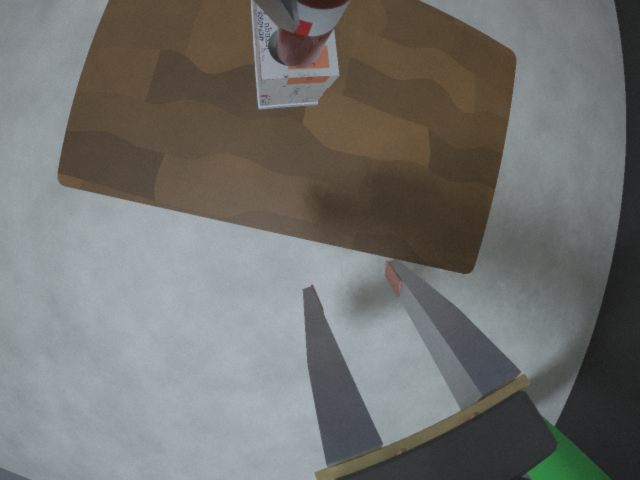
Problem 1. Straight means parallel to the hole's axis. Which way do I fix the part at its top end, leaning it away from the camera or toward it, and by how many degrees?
Away from the camera, 5°

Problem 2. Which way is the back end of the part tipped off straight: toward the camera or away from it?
The back end is tipped toward the camera.

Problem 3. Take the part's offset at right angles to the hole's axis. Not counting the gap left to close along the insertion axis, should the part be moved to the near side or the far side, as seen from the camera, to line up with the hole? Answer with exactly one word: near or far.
far

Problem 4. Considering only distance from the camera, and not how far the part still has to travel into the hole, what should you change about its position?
Move it farther from the camera

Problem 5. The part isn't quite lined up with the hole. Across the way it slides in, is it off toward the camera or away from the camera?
toward

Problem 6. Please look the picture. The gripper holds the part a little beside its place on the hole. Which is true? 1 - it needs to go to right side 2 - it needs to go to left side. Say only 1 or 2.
2
